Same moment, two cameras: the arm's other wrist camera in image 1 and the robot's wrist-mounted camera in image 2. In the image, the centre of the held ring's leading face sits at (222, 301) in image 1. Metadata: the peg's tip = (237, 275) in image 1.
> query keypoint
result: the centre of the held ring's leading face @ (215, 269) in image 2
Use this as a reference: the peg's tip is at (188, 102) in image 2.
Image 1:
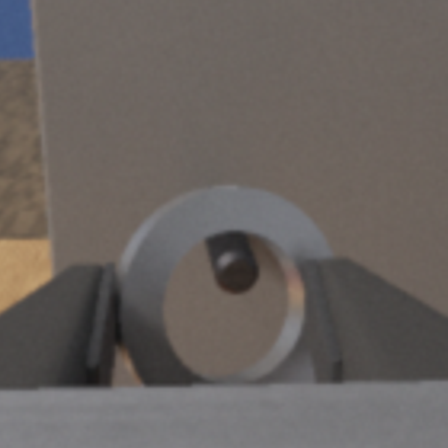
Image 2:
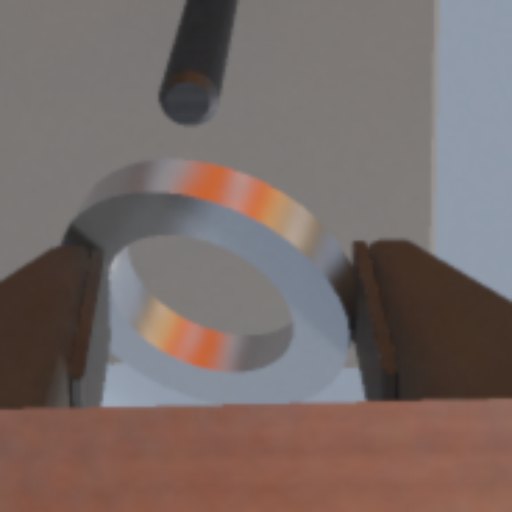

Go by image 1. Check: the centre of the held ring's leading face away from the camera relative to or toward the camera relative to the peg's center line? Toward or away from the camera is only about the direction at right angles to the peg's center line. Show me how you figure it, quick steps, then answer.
Image 1: leading end at (222, 301), peg at (237, 275)
Image 2: leading end at (215, 269), peg at (188, 102)
Let g be the gap along the axis, d the offset away from image 1's camera, and s the offset to the right in image 1
s ≈ -3.0 mm
In image 1 it looks 2.4 mm out along the axis: 0.4 g + 0.92 d + 0.02 s = 2.4
In image 2 it looks 15.0 mm out along the axis: 0.44 g - 0.78 d + 0.43 s = 15.0
Solving: g = 23.6 mm, d = -7.6 mm
Answer: toward

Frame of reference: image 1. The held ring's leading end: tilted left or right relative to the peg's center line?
left

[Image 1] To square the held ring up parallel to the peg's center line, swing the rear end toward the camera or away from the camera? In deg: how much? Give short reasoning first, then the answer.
Leading end at (222, 301)
10 mm back along its center line: (252, 312)
If it were straight, that would be at (232, 337)
The difference has a component of 14.4 px toward the camera
At about 8.13 px/mm, that's 14.4 / 8.13 = 1.8 mm
Its rear end leans asin(1.8 / 10) = 10° that way, so its leading end points away from the camera
Answer: away, 10°

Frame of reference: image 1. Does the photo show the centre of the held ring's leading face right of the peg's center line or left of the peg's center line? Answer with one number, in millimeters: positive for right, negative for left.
-3.0
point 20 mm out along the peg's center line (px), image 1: (257, 334)
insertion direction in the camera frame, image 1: [-0.08, -0.17, 0.98]
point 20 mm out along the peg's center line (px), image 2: (166, 191)
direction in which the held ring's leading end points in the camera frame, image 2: [0.32, -0.56, 0.76]
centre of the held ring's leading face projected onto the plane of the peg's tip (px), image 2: (232, 154)
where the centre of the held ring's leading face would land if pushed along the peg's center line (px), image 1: (204, 235)

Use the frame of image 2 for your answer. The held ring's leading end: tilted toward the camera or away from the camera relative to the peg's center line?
toward

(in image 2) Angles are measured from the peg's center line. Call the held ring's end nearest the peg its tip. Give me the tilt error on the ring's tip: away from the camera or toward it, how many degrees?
Toward the camera, 17°
